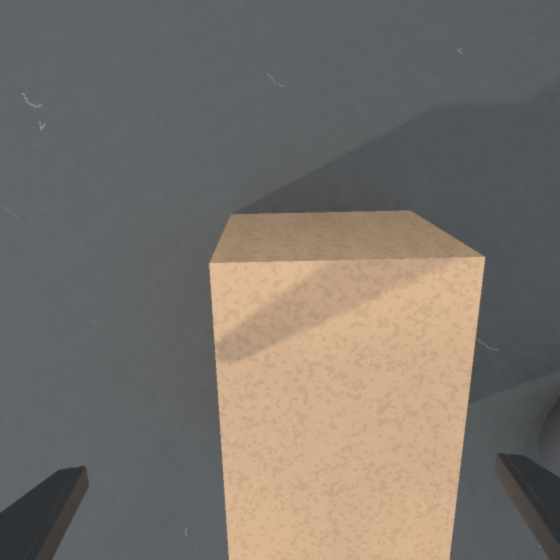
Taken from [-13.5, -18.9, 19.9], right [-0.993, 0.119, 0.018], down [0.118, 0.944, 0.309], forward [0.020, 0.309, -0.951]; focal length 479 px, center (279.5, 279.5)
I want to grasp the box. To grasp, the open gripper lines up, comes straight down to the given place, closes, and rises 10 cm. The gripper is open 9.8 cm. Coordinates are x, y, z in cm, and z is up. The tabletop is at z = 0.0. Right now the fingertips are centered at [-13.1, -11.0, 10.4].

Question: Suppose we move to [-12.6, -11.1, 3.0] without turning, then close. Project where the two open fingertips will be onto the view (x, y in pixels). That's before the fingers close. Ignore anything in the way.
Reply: [146, 343] and [399, 336]

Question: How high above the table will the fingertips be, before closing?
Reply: 3.0 cm

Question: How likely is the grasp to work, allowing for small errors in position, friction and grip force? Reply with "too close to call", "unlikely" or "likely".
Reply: unlikely

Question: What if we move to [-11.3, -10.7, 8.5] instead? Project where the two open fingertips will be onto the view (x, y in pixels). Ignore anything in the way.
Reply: [52, 446] and [401, 435]

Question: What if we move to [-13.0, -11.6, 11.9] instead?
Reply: [54, 502] and [526, 487]

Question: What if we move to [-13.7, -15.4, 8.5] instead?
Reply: [98, 277] and [491, 267]

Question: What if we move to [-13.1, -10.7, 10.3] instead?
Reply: [92, 484] and [493, 472]

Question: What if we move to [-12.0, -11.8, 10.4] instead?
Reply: [38, 453] and [452, 440]

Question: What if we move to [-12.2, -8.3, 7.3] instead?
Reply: [117, 481] and [423, 471]
